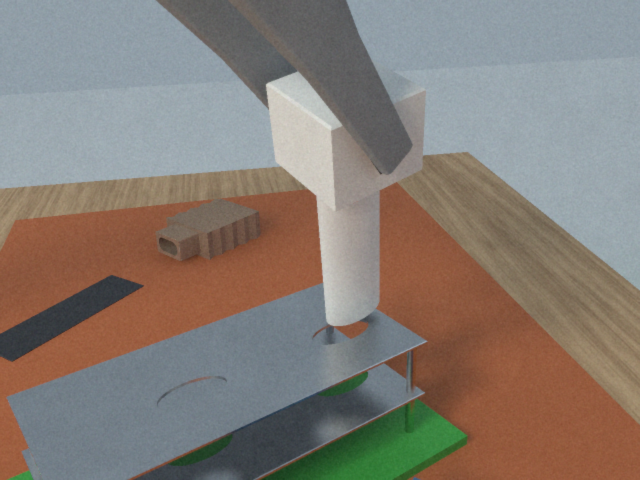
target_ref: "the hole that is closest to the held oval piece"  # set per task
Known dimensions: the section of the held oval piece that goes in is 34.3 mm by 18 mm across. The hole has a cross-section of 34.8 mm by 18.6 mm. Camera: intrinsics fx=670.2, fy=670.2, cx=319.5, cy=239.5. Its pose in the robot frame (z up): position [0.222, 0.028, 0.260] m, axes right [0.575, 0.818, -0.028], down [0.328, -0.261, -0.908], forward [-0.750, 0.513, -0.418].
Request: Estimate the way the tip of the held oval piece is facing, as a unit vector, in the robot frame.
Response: [-0.21, 0.19, -0.96]
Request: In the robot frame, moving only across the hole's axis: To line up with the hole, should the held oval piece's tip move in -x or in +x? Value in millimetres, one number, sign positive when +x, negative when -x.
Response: 9.2
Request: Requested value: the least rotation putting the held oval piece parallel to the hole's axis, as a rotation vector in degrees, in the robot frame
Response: [-11, -12, 0]
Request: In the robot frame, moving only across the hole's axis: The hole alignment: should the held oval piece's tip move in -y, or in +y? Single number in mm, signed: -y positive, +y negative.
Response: 15.5
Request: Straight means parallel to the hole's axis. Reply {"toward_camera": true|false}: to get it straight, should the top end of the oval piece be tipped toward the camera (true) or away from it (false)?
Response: {"toward_camera": false}
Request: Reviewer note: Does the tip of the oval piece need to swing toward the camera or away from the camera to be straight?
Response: The tip needs to swing 16.6° toward the camera.
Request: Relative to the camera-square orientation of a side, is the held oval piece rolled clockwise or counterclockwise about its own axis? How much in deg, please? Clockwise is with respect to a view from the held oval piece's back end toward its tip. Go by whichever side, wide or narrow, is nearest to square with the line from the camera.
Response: 35.2 degrees counterclockwise
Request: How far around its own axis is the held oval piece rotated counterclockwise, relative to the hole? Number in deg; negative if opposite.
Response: -1.1
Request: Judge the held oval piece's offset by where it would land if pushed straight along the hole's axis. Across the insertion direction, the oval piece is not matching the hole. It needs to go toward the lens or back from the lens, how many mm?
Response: Toward the lens, 16.7 mm.
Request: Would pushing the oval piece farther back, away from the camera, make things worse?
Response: Yes
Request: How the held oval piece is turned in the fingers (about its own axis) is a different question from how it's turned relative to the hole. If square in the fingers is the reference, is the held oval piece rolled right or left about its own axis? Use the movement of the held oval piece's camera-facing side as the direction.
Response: left
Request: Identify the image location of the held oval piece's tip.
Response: [353, 308]
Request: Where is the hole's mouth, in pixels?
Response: [340, 331]
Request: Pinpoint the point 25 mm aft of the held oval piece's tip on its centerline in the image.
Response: [351, 276]
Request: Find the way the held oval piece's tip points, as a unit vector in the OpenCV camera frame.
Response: [0.06, 0.75, 0.66]
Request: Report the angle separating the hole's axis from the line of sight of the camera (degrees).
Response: 57.5
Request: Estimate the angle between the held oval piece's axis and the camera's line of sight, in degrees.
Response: 42.8
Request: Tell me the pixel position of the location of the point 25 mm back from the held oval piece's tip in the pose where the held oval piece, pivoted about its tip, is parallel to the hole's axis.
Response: [352, 268]
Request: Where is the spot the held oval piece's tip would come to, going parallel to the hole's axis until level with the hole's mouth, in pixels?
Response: [353, 314]
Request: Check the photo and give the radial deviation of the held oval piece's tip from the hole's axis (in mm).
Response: 18.1
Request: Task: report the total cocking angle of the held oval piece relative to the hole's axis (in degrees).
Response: 16.6
